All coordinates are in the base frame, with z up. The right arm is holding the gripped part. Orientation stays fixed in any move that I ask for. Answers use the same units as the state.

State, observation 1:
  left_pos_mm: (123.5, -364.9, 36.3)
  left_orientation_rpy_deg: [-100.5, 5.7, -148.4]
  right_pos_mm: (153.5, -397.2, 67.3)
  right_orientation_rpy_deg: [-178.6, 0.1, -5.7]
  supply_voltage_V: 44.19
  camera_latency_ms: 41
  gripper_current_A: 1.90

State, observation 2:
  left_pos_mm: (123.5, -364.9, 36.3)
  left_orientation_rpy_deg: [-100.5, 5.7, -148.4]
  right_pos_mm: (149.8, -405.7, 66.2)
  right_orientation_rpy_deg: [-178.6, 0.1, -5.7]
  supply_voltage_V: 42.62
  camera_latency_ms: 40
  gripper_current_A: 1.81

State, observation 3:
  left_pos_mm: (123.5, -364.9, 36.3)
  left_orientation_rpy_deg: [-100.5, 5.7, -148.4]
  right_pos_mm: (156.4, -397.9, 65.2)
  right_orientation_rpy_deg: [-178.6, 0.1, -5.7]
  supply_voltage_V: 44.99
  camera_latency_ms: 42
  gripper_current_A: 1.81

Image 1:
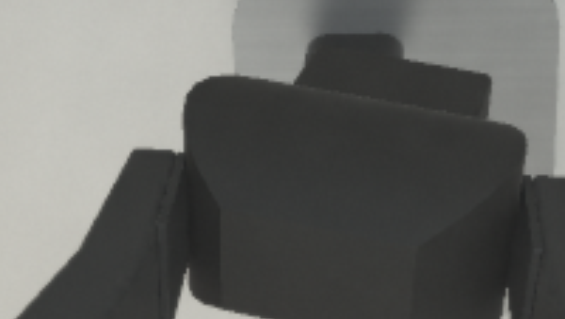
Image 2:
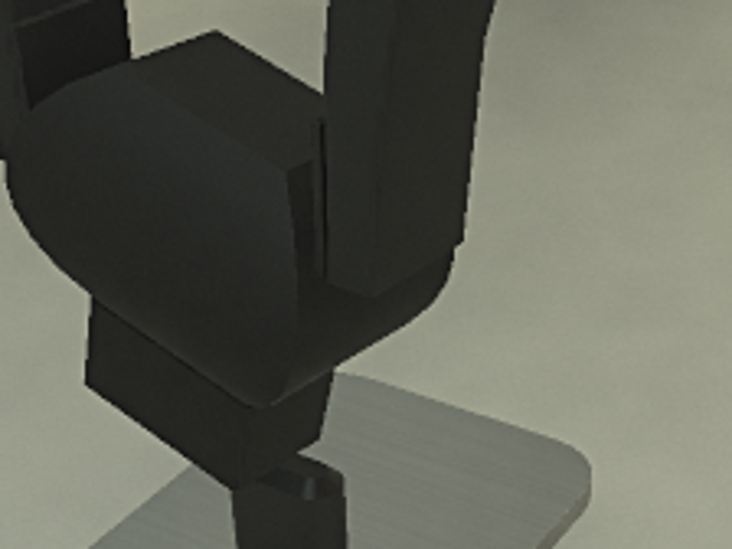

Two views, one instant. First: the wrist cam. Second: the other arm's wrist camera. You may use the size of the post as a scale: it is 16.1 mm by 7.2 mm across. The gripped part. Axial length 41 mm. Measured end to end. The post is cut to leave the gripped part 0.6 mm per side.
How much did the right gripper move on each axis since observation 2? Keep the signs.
(6.6, 7.8, -1.0)
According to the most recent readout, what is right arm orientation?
[-178.6, 0.1, -5.7]
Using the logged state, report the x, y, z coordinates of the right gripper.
(156.4, -397.9, 65.2)
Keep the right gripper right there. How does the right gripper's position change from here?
(0.0, 0.0, 0.0)
